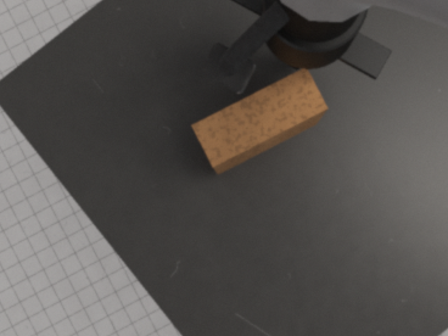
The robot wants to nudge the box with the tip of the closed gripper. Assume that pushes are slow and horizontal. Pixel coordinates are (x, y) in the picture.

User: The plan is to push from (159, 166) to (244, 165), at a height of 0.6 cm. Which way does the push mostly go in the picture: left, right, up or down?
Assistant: right

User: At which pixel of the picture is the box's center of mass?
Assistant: (258, 124)

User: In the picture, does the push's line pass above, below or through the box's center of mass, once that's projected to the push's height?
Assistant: Below it

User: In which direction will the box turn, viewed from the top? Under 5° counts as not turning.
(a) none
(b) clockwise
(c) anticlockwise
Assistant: c
